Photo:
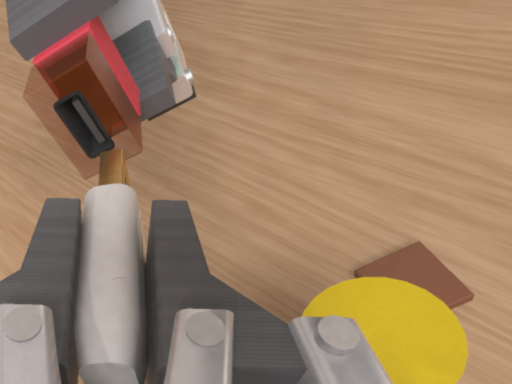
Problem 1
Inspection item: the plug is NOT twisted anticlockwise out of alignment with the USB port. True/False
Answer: True
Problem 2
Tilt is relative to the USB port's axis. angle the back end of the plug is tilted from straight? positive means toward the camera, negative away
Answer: -5°
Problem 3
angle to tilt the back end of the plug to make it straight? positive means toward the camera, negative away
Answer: +5°
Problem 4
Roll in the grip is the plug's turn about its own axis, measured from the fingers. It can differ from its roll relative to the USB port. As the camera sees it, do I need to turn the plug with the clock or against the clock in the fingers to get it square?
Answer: with
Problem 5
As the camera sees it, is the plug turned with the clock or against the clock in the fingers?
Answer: against
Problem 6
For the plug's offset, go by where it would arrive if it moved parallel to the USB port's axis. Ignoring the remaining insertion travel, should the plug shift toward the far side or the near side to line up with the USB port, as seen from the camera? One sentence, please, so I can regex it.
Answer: It should shift toward the near side.
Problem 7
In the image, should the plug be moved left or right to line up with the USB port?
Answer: Left
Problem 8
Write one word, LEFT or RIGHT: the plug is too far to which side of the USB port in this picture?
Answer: RIGHT
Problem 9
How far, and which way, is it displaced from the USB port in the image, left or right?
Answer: 6.6 mm right
